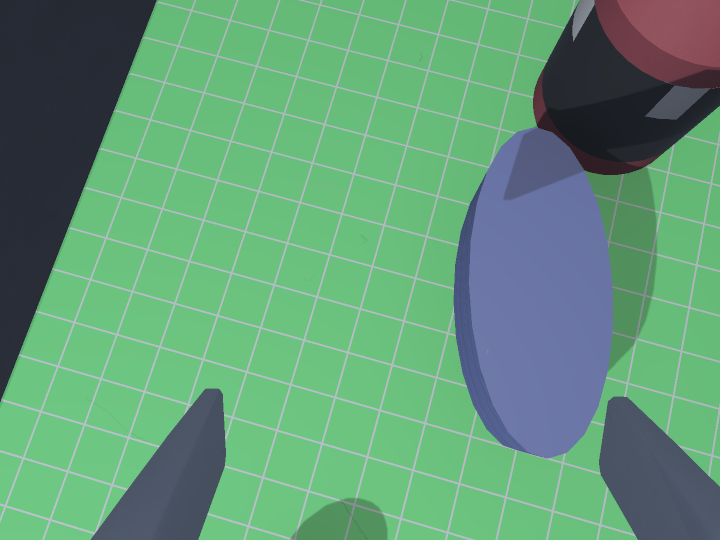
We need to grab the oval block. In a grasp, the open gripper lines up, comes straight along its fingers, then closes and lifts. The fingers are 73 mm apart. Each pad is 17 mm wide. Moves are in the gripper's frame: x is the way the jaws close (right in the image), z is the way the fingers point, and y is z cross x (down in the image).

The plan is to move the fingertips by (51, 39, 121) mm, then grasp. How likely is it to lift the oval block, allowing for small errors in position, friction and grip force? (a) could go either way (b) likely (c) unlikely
b

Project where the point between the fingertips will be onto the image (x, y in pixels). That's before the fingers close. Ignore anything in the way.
(520, 349)
